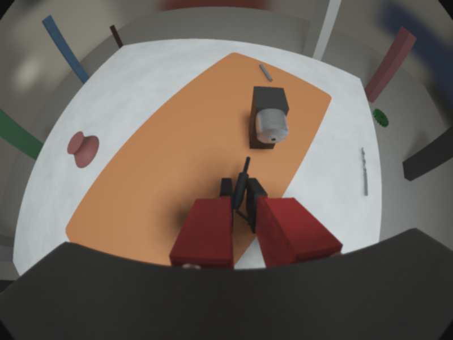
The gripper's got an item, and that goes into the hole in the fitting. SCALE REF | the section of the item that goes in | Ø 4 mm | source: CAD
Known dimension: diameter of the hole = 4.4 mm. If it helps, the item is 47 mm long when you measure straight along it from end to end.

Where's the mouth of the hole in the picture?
(273, 139)

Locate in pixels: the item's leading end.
(248, 157)

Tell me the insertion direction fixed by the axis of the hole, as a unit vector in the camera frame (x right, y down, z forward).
[0.02, -0.93, 0.37]

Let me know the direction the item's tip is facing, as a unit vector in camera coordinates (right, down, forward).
[0.27, -0.82, 0.51]

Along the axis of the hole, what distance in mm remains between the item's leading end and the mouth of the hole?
15.1 mm

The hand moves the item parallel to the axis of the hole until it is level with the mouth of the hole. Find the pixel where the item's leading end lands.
(247, 142)

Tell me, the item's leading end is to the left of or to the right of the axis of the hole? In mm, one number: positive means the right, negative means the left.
-23.0

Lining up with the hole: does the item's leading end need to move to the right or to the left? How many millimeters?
right, 23.0 mm

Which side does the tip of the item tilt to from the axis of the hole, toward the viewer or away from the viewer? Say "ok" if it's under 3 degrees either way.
away
